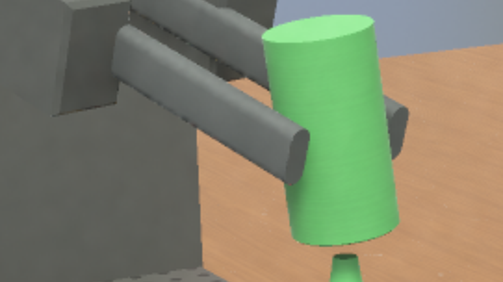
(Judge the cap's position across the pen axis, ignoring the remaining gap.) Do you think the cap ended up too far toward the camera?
No
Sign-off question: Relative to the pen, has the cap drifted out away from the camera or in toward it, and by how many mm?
Out away from the camera, 2.4 mm
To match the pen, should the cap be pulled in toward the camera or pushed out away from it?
Pulled in
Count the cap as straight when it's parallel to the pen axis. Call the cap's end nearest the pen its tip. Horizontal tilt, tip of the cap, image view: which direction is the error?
Right
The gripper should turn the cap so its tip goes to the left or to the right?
So the tip goes to the left.
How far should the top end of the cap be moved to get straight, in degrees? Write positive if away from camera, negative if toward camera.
+3.3°
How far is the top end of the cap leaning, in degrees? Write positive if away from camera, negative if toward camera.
-3.3°
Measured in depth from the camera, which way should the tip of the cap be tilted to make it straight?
Toward the camera
